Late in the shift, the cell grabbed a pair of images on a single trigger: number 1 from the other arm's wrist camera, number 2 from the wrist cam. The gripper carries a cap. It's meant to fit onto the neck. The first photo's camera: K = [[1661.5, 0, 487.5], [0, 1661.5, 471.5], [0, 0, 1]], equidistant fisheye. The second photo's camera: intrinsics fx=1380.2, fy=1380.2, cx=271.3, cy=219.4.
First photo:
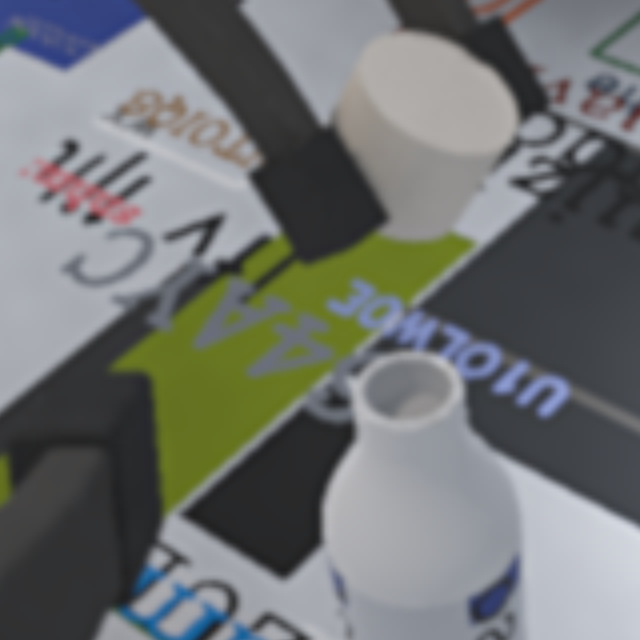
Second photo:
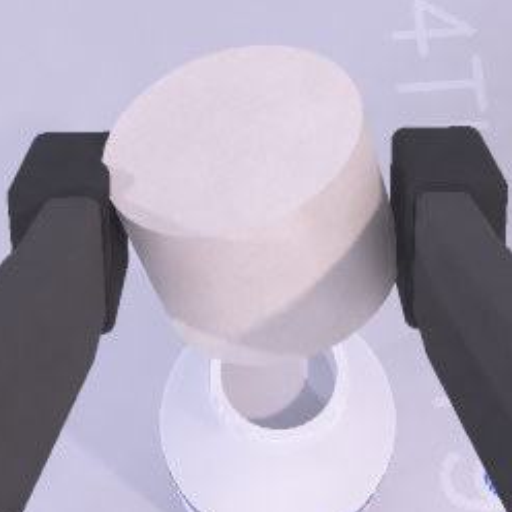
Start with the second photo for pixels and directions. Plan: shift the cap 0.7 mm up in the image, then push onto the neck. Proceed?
No. That move goes the wrong way. Tilt the cap's tail end 15° right and 24° down in the image, pivoting on its bottom. Shift the cap 0.7 mm down in the image. Then slide it straight on.
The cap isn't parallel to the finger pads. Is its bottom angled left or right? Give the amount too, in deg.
14° right
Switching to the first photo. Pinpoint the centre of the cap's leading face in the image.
(388, 179)
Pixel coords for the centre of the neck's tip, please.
(407, 388)
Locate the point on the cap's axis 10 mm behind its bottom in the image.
(413, 136)
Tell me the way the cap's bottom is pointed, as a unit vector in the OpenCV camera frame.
[-0.43, 0.55, 0.72]
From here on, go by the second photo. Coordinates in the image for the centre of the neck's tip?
(278, 371)
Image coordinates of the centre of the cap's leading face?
(281, 268)
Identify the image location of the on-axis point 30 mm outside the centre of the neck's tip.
(280, 315)
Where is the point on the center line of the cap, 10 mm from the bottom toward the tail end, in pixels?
(256, 204)
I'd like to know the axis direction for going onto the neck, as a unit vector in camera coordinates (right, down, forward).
[0.00, 0.32, 0.95]
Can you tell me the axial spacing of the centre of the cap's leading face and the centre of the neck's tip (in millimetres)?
46.5
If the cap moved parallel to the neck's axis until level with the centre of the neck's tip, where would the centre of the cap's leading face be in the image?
(278, 367)
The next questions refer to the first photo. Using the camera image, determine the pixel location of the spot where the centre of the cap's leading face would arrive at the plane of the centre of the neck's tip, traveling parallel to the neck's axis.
(410, 390)
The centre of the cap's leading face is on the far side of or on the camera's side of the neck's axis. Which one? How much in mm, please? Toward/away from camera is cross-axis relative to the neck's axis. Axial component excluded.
0.5 mm to the camera's side
